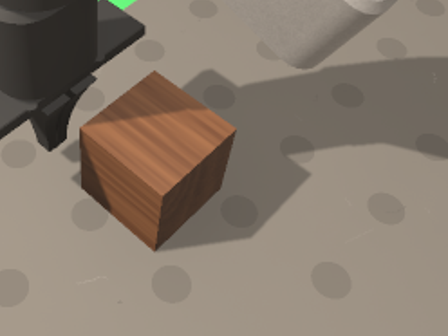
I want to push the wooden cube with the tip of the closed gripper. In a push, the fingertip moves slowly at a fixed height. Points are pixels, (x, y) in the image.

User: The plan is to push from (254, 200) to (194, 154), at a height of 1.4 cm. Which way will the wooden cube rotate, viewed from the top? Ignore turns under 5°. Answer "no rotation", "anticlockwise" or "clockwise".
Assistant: anticlockwise
